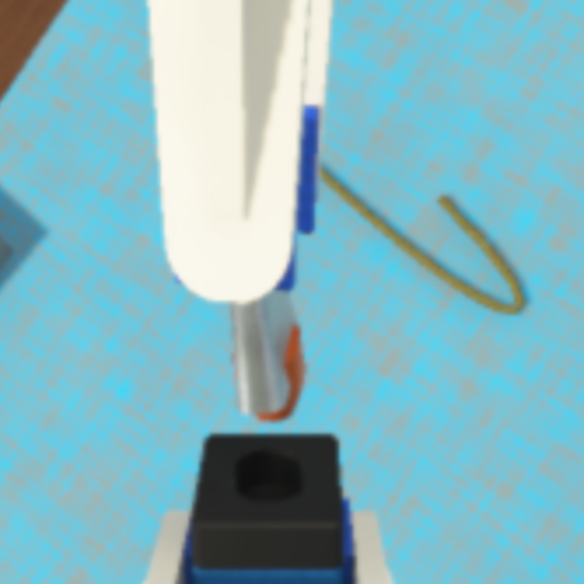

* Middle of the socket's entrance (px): [269, 474]
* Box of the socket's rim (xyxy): [233, 449, 304, 502]
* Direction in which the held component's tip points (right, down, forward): [0.13, 0.86, 0.49]
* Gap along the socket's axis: 11.9 mm
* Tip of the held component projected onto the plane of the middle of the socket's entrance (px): [277, 489]
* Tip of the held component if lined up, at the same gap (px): [268, 390]
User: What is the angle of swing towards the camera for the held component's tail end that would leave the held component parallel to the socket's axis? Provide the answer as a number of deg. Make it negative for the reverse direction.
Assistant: -7.5
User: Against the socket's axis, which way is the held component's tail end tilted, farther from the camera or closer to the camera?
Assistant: Closer
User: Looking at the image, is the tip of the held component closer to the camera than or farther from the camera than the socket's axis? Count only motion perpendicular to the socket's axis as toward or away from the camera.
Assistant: Closer
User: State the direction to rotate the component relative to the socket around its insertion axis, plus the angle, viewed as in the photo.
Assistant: counterclockwise, 6.8°
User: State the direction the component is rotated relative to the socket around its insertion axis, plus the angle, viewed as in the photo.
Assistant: clockwise, 6.8°
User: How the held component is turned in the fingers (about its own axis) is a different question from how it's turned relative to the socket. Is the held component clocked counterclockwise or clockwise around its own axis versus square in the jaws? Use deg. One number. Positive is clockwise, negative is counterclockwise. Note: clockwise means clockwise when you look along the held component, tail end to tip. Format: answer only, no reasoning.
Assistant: +0.5
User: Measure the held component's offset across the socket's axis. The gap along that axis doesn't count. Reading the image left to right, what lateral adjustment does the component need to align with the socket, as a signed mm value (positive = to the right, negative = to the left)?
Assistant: -1.0 mm
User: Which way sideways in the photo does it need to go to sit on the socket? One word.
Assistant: left
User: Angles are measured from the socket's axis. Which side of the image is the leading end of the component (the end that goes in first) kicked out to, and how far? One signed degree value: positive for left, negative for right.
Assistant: -7.6°
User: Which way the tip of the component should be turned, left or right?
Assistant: It should be turned to the left.
